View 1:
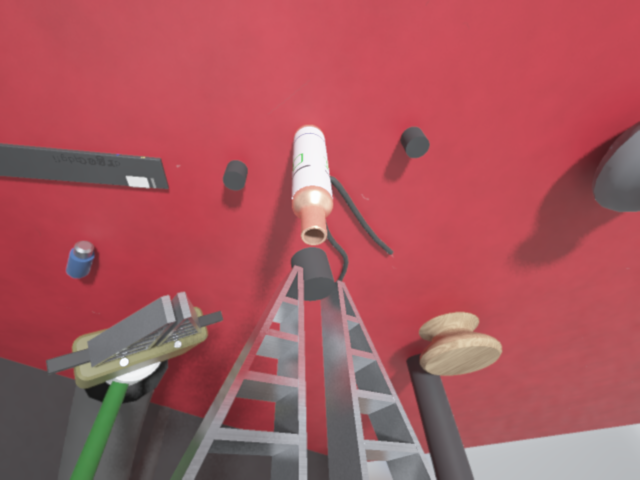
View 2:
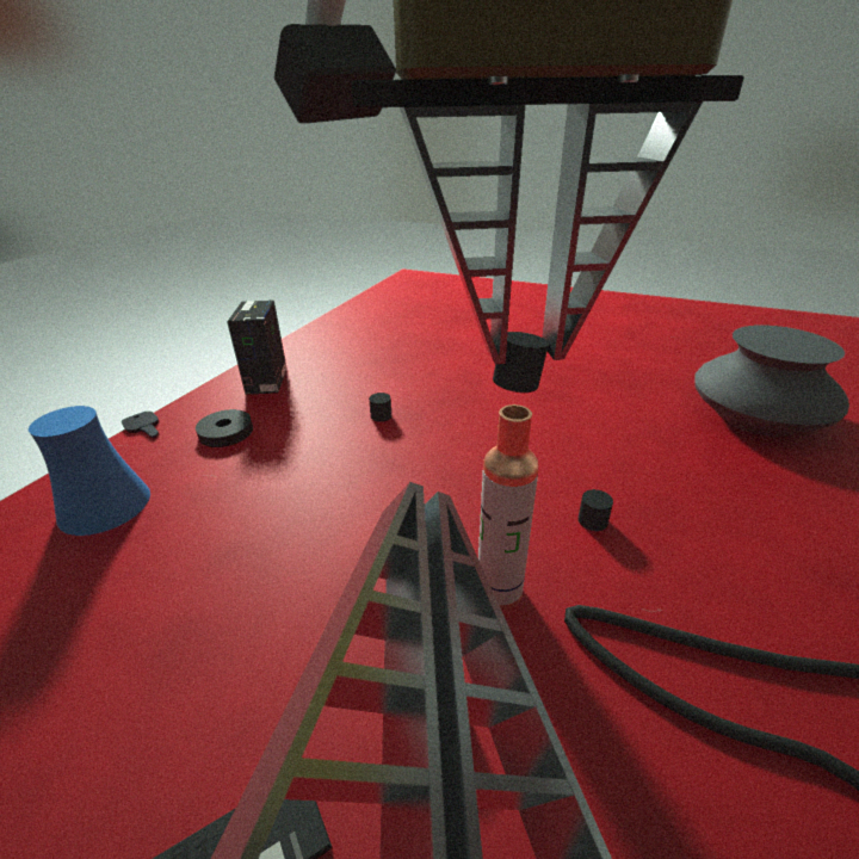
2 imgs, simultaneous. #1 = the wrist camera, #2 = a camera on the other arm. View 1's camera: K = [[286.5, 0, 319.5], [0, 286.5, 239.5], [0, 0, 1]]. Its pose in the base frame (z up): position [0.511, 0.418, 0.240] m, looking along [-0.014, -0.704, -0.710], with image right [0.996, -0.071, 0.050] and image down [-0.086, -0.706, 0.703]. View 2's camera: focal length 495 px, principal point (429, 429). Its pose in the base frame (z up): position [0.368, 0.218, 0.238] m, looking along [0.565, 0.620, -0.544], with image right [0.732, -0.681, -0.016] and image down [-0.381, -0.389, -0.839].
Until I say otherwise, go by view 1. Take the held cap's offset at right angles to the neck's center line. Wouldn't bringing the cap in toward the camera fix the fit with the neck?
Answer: Yes
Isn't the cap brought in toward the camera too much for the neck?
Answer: No
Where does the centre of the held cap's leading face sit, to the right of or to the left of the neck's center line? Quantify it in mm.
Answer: 3 mm left
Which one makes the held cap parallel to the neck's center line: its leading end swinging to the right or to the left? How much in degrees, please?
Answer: 9 degrees right
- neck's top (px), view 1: (314, 236)
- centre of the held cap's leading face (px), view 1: (308, 259)
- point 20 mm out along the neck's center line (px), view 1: (315, 267)
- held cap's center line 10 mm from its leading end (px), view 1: (312, 276)
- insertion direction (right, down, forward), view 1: [-0.05, -0.70, 0.71]
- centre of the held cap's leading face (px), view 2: (515, 383)
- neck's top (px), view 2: (515, 412)
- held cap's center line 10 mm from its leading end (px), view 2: (520, 358)
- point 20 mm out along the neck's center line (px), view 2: (519, 366)
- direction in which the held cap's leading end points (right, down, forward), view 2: [-0.12, 0.87, 0.47]
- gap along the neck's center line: 14 mm
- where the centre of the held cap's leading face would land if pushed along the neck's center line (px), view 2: (512, 416)
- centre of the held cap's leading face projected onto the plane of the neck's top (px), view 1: (308, 237)
